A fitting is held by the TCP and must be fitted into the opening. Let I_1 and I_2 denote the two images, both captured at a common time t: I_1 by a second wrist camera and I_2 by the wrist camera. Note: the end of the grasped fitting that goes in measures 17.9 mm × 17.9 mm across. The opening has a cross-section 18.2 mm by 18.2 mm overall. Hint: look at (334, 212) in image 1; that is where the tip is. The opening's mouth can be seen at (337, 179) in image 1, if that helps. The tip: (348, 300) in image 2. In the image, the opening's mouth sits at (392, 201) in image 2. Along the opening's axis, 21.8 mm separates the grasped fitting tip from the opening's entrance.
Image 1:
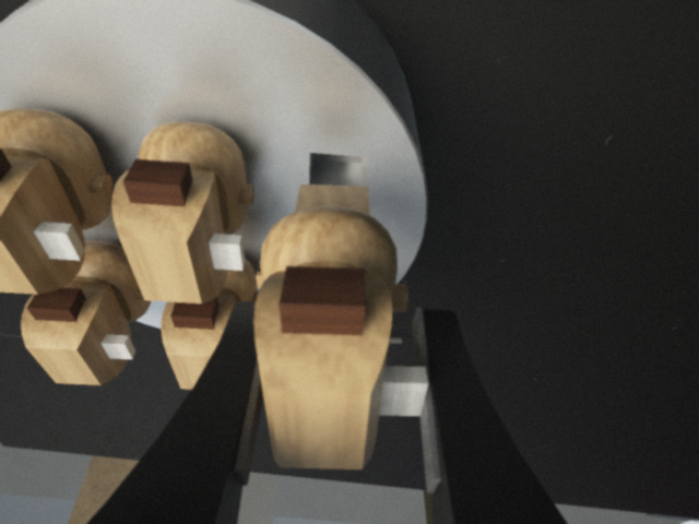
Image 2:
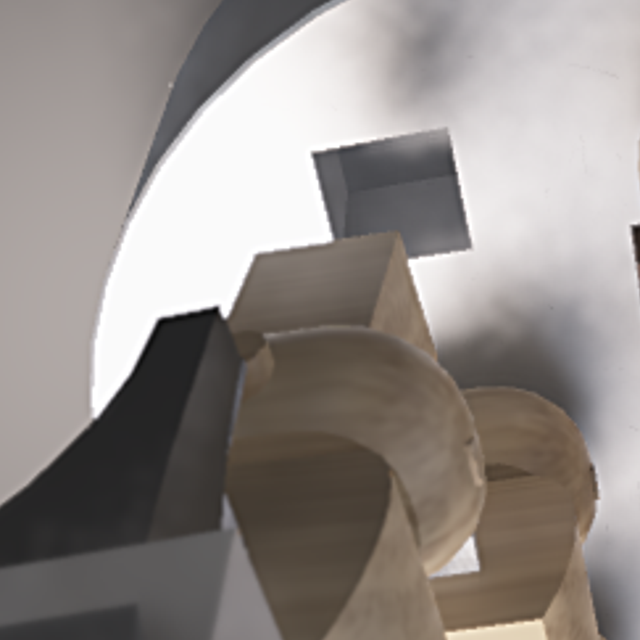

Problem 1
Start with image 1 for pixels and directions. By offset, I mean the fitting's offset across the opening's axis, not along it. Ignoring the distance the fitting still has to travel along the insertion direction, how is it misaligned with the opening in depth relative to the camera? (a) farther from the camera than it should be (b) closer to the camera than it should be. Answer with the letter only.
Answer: b

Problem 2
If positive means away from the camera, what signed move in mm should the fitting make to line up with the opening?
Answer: +5.1 mm

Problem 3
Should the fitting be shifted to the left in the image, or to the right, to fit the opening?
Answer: It should be shifted to the right.

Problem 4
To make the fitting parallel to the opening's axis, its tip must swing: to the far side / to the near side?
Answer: near side

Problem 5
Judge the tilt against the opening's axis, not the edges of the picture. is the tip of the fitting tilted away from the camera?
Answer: yes

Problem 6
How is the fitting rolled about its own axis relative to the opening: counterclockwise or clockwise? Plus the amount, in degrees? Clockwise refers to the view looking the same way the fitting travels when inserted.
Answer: counterclockwise, 3.4°

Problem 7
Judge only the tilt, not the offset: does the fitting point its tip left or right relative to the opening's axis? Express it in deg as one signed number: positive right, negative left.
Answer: 0.6

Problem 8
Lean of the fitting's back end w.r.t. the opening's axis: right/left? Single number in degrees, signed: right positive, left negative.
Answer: -0.6

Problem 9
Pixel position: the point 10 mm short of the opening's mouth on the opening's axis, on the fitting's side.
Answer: (336, 199)

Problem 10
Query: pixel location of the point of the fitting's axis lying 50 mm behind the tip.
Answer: (325, 356)

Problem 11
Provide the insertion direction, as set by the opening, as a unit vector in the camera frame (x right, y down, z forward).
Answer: [0.00, -0.74, 0.67]

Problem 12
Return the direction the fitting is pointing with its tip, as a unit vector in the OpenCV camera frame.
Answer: [0.01, -0.63, 0.77]

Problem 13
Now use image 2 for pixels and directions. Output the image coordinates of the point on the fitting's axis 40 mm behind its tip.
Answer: (272, 527)

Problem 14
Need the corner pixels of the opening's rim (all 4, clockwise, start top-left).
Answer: (309, 151), (448, 126), (473, 249), (339, 271)

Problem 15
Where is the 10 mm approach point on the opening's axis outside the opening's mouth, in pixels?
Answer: (390, 238)

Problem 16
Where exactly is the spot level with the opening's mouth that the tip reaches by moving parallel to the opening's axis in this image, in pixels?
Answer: (356, 213)

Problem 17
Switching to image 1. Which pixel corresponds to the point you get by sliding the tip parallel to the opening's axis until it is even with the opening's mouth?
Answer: (335, 165)
